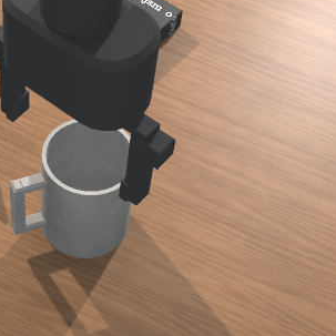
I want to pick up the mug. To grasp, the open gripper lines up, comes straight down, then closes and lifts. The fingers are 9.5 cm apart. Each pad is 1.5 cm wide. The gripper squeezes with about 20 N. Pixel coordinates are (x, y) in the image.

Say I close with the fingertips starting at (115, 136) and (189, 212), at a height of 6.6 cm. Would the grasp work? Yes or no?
No
